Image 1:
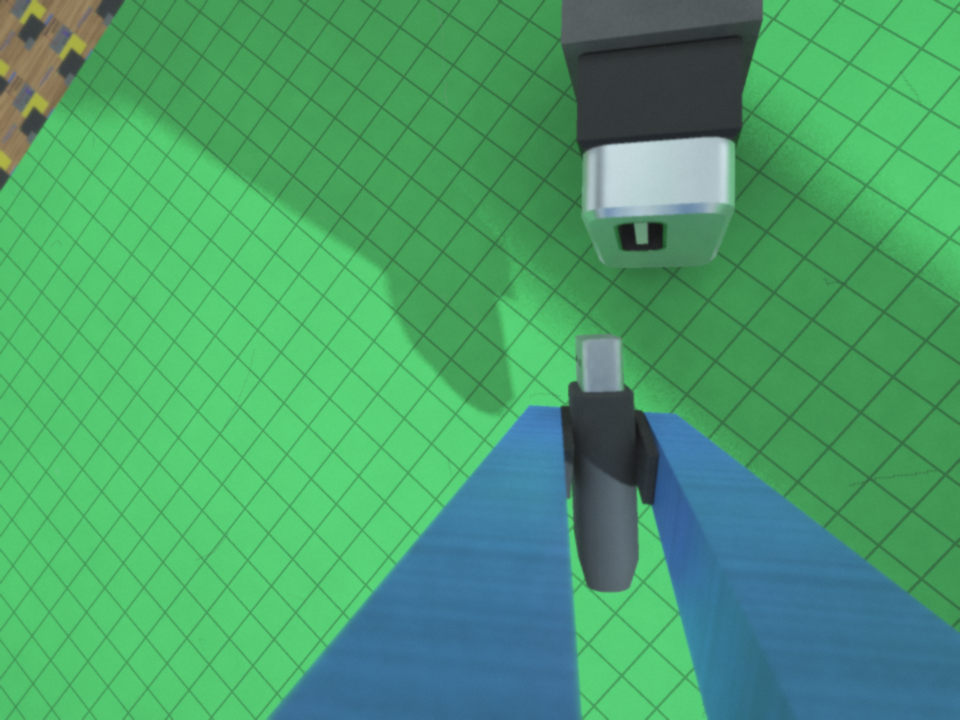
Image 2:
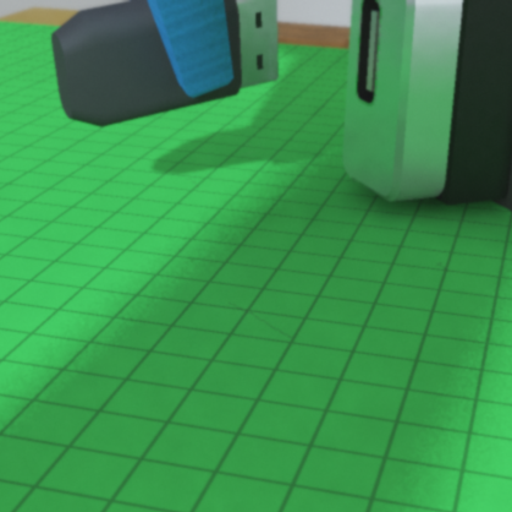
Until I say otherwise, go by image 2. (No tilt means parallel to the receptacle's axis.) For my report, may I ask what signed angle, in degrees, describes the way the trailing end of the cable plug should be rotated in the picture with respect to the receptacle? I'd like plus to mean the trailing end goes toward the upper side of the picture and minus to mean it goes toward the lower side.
+9°

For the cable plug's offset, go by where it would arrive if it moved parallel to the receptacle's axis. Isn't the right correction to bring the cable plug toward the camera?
Yes

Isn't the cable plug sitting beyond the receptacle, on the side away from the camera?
Yes

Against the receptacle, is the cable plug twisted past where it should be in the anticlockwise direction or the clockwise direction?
clockwise

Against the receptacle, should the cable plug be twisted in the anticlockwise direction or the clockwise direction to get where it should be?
anticlockwise

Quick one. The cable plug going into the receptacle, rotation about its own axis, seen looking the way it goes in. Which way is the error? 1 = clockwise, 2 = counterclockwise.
1

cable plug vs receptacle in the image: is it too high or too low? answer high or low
high

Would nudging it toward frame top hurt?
Yes

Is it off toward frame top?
Yes
